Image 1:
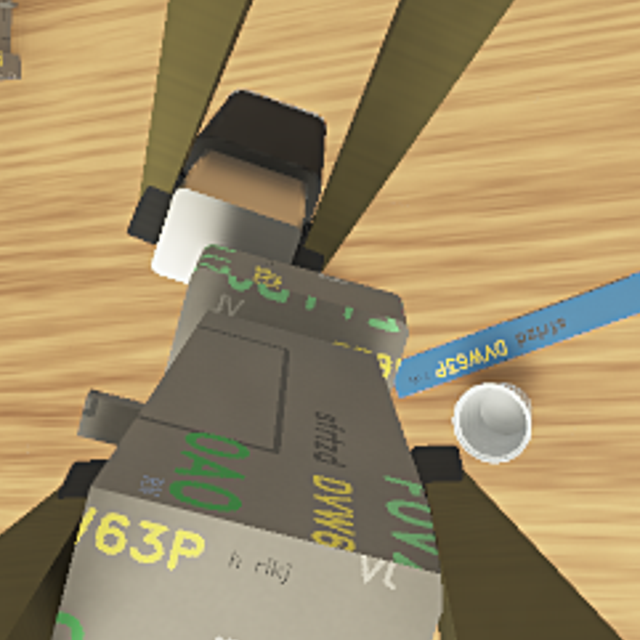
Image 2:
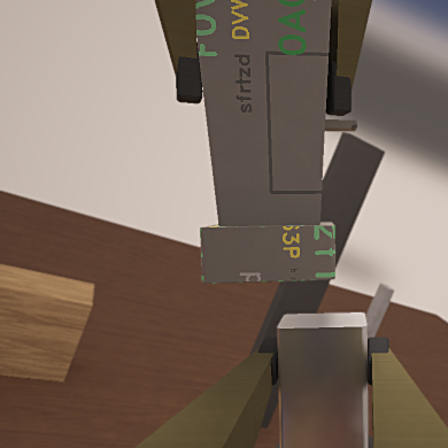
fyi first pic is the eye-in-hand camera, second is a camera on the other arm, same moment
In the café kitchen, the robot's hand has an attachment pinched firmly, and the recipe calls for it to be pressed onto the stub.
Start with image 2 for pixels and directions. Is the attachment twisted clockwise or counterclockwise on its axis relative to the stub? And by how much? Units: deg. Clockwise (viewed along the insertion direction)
Counterclockwise, 3°
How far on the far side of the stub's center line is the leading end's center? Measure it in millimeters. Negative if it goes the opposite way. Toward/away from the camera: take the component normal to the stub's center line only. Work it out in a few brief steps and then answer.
Image 2: leading end at (274, 274), stub at (323, 319)
Image 1: leading end at (284, 344), stub at (226, 249)
Let g be the gap along the axis, d the offset away from image 2's camera, and s the offset to the right in image 2
s ≈ -13.4 mm
In image 2 it looks 13.4 mm out along the axis: 0.97 g + 0.23 d + 0.01 s = 13.4
In image 1 it looks 11.4 mm out along the axis: 0.29 g + 0.95 d + 0.14 s = 11.4
Solving: g = 11.5 mm, d = 10.5 mm
Final answer: 10.5
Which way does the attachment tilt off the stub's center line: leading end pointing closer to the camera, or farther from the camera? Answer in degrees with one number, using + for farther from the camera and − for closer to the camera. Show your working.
Leading end at (274, 274)
50 mm back along its center line: (269, 96)
If it were straight, that would be at (269, 96)
The difference has a component of 0.5 px closer to the camera
At about 0.92 px/mm, that's 0.5 / 0.92 = 0.5 mm
Its back end leans asin(0.5 / 50) = 1° that way, so its leading end points farther from the camera
Final answer: 1
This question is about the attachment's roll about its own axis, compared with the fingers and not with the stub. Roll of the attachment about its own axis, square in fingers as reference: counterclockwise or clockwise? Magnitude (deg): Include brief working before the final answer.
Across its leading end, its midline runs from (212, 275) to (333, 272)
Square in the fingers, that would run from (211, 278) to (330, 270)
So it's rolled about 18° clockwise
Final answer: Clockwise, 18°
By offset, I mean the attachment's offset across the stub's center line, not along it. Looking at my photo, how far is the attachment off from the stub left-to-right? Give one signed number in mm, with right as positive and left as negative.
-13.4 mm
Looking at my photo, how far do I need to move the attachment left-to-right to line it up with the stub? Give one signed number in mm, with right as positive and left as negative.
+13.4 mm
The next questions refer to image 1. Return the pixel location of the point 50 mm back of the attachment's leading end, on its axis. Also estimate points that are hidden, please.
(265, 489)
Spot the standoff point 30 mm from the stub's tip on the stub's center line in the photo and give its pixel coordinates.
(204, 304)
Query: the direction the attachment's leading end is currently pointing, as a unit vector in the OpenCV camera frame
[-0.02, -0.22, 0.97]
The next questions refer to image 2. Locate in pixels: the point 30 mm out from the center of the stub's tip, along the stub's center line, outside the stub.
(321, 208)
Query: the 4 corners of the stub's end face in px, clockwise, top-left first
(284, 314), (364, 312), (367, 326), (276, 328)
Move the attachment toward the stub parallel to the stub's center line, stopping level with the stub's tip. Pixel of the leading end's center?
(274, 313)
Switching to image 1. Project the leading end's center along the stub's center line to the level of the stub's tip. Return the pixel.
(287, 321)
